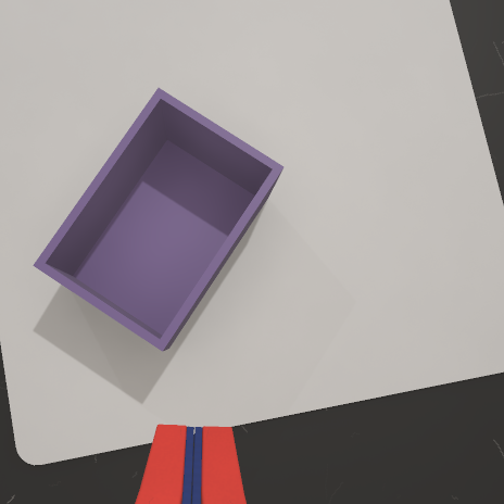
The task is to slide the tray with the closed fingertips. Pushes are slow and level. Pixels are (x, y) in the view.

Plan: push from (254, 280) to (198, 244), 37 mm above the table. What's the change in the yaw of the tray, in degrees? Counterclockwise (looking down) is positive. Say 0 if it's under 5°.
0

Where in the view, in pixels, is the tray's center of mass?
(165, 230)
